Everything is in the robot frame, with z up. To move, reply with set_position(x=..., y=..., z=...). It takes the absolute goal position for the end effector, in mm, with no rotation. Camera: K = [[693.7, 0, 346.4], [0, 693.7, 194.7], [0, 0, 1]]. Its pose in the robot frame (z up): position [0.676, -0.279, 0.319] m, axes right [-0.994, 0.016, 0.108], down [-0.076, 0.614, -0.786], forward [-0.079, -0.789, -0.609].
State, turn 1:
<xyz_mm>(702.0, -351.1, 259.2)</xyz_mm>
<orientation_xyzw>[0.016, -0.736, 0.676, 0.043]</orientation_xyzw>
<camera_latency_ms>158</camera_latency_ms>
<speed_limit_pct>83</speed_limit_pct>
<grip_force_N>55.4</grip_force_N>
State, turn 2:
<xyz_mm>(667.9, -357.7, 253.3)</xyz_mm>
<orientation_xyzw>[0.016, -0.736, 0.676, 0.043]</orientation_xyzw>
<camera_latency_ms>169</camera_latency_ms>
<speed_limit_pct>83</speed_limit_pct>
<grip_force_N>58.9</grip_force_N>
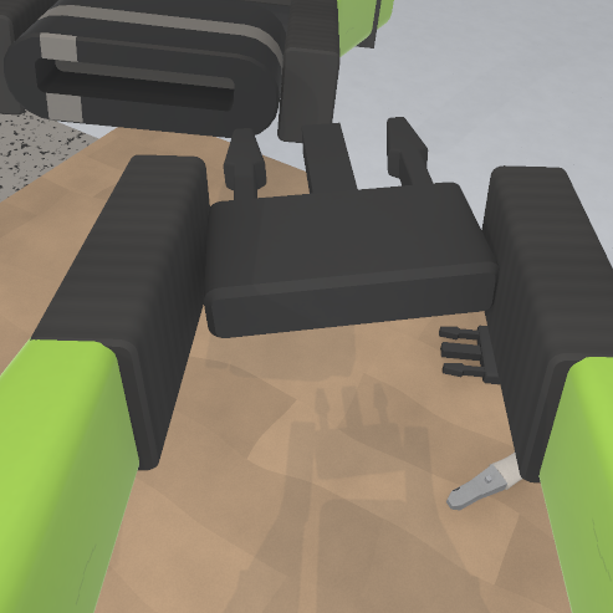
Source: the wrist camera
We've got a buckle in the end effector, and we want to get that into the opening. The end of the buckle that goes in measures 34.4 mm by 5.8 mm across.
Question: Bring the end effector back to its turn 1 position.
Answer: set_position(x=702.0, y=-351.1, z=259.2)
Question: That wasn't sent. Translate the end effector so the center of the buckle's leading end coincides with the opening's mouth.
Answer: set_position(x=702.0, y=-364.6, z=256.6)
